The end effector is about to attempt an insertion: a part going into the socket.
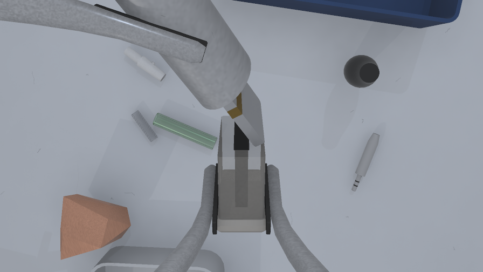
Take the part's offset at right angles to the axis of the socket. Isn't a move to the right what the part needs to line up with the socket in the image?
No
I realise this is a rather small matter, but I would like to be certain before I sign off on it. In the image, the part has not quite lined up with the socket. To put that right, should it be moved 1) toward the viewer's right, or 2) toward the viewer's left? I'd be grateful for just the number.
2
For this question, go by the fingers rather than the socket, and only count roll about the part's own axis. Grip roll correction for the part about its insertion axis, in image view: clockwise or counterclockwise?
counterclockwise
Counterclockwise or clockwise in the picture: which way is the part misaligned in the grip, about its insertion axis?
clockwise
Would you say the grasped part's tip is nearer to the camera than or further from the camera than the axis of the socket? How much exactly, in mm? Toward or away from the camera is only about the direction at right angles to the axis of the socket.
further, 0.1 mm
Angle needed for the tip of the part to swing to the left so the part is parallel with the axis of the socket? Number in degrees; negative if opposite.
31
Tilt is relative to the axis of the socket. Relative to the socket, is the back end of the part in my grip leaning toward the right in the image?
No
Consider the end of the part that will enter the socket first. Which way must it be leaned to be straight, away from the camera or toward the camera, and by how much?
Toward the camera, 18°
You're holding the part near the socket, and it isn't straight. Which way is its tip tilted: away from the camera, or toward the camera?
away
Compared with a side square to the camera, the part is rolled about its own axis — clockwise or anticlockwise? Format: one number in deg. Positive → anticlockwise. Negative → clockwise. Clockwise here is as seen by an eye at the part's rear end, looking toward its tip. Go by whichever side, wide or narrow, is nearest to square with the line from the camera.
-19
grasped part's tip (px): (258, 123)
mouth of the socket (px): (241, 134)
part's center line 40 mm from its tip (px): (177, 16)
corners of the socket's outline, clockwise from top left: (235, 121), (247, 121), (248, 149), (234, 149)
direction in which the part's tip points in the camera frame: [0.51, 0.64, 0.57]
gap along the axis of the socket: 3.4 mm
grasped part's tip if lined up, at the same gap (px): (241, 123)
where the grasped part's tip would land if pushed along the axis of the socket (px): (258, 134)
